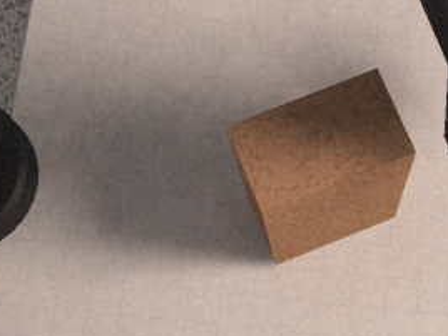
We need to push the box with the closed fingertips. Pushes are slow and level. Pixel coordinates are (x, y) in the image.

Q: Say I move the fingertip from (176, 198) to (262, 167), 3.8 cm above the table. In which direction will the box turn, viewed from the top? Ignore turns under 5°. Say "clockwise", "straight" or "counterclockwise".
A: clockwise
